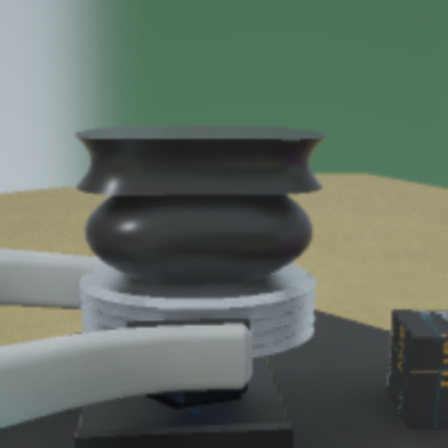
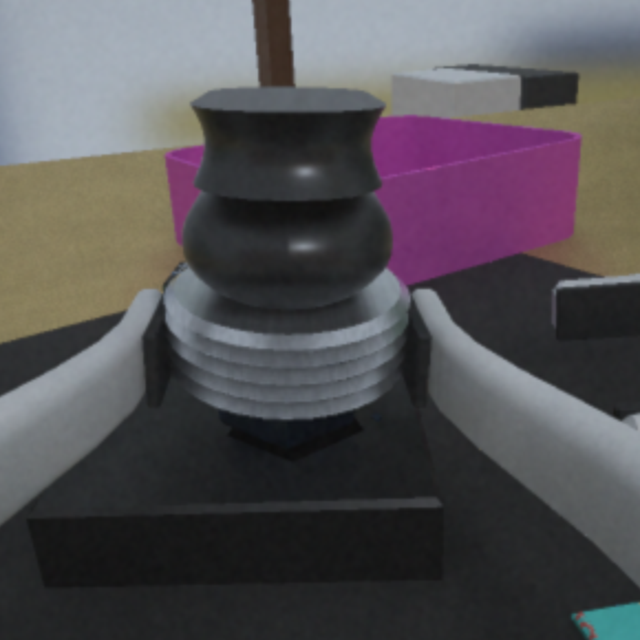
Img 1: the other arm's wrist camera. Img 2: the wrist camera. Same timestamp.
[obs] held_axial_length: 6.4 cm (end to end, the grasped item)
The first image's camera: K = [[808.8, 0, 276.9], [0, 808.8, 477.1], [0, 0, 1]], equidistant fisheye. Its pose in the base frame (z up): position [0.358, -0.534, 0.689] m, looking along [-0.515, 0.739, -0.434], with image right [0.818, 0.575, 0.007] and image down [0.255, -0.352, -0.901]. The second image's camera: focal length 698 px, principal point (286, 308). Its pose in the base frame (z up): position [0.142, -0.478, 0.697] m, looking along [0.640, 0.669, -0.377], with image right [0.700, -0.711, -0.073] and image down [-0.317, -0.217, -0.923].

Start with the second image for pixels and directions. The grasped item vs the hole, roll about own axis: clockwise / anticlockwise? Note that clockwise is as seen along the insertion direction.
Anticlockwise
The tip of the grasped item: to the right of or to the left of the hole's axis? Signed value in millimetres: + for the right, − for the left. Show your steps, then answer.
Tip at (286, 413), hole at (295, 421)
Gap along the axis ≈ 1.0 mm
Pushed straight in, it lands at (286, 418)
Its miss has a component of 8.6 px to the left
Scale that way ≈ 4.77 px/mm
Offset = 8.6 / 4.77 = 1.8 mm
=> -1.8
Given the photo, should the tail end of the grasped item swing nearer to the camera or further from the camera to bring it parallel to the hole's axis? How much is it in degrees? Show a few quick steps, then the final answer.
If it were straight, the grasped item would be seen about 59° from end-on
It's seen about 61° from end-on
Its tail end leans 61 - 59 = 2° further from the camera, so its tip points nearer to the camera
=> Nearer, 2°
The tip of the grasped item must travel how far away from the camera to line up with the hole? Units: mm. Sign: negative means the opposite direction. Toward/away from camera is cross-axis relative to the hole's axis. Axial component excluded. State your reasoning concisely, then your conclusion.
The second image: tip at (286, 413), hole at (295, 421)
The first image: tip at (198, 382), hole at (193, 389)
Let g be the gap along the axis, d the offset away from the second image's camera, and s the offset to the right in the second image
s ≈ -1.8 mm
In the second image it looks 1.6 mm out along the axis: 0.85 g + 0.52 d = 1.6
In the first image it looks 1.3 mm across the axis (right is positive): 1.0 d + 0.09 s = 1.3
Solving: g = 1.0 mm, d = 1.5 mm
=> -1.5
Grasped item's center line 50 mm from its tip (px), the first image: (199, 189)
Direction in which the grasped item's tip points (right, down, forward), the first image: [-0.04, 0.87, 0.50]
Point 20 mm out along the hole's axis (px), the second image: (288, 333)
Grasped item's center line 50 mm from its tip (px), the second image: (287, 175)
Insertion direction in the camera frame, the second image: [0.07, 0.92, 0.38]
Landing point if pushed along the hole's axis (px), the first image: (198, 386)
